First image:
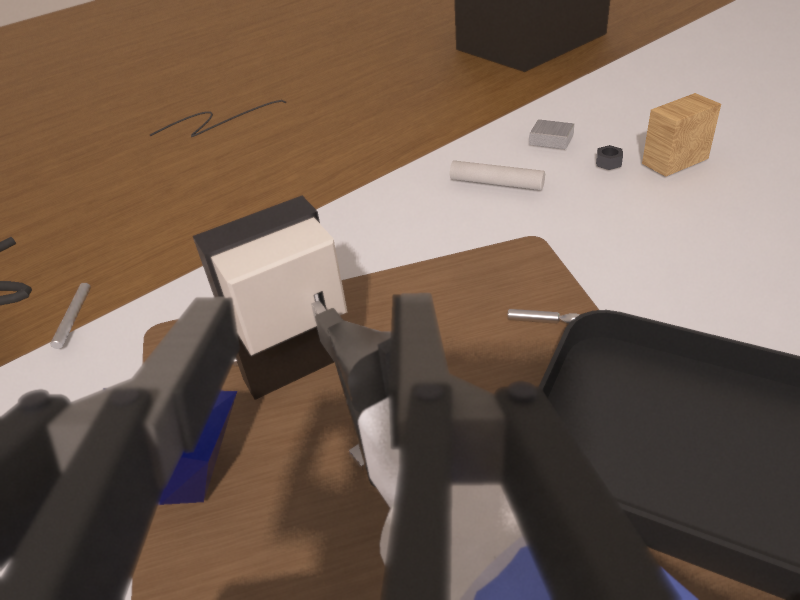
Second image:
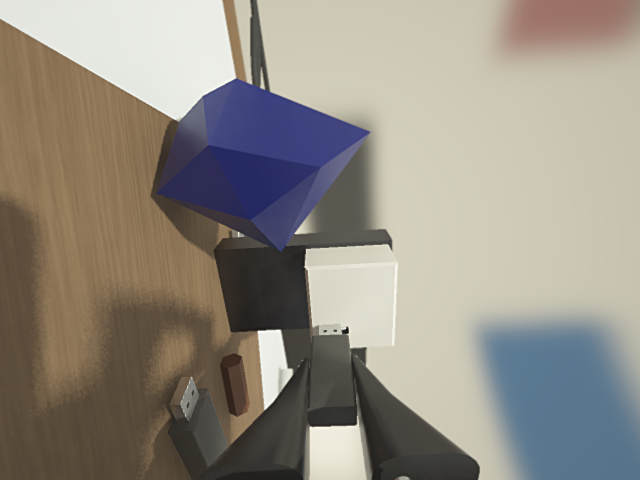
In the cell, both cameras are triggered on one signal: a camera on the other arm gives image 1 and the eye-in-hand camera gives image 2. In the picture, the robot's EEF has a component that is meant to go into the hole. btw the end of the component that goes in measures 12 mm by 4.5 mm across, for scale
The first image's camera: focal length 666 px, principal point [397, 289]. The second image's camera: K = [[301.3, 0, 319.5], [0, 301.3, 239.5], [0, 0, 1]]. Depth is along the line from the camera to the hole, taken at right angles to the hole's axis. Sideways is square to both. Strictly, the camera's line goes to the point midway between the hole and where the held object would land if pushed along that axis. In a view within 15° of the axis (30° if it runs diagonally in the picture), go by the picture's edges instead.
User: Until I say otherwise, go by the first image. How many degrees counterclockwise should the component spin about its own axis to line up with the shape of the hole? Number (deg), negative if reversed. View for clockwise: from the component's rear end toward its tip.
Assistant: 0
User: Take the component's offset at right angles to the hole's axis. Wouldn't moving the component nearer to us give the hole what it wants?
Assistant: Yes
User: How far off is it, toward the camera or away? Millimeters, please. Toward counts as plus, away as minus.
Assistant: -3 mm
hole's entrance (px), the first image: [320, 302]
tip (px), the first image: [316, 310]
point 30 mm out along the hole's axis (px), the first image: [347, 336]
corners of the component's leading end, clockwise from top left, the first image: [310, 303], [319, 299], [322, 317], [314, 321]
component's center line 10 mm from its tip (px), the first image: [325, 322]
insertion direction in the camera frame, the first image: [-0.50, -0.52, 0.69]
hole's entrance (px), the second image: [337, 330]
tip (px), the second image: [330, 327]
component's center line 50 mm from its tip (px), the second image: [332, 408]
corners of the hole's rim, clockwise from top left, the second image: [325, 327], [348, 326], [348, 334], [326, 335]
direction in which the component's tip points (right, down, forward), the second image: [0.01, -0.36, 0.93]
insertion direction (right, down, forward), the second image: [-0.01, -0.38, 0.93]
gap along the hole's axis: 0 mm
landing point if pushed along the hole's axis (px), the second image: [330, 327]
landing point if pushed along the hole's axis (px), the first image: [316, 310]
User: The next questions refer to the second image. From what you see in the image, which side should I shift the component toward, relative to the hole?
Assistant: The right
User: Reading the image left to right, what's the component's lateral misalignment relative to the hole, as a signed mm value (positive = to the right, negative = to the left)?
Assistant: -4 mm
